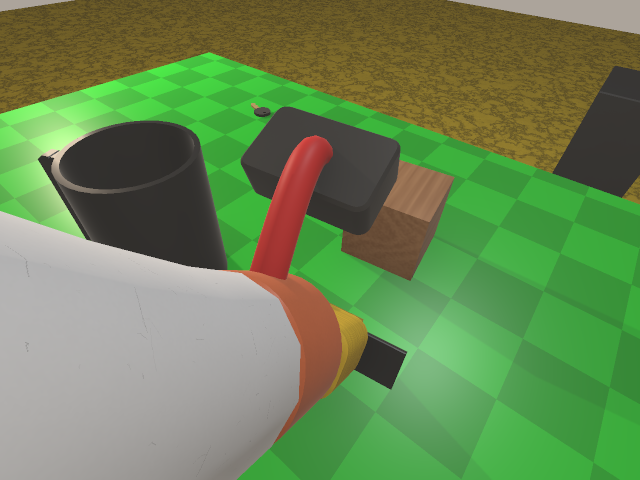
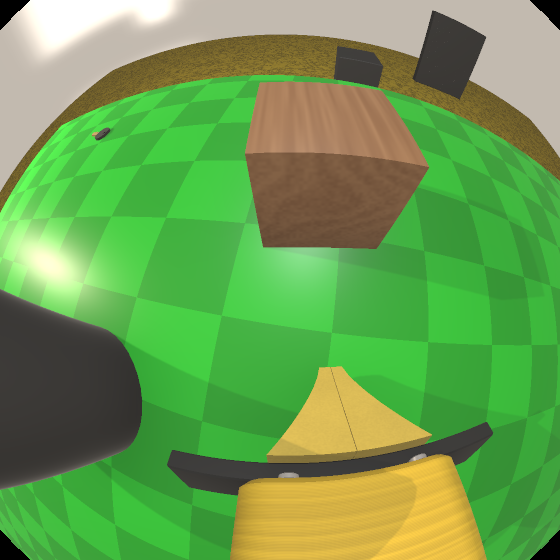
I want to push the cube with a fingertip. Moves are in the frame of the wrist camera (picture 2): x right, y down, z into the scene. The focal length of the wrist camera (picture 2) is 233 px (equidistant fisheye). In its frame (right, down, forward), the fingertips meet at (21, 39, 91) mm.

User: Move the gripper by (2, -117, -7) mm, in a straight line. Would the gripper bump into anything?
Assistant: Yes
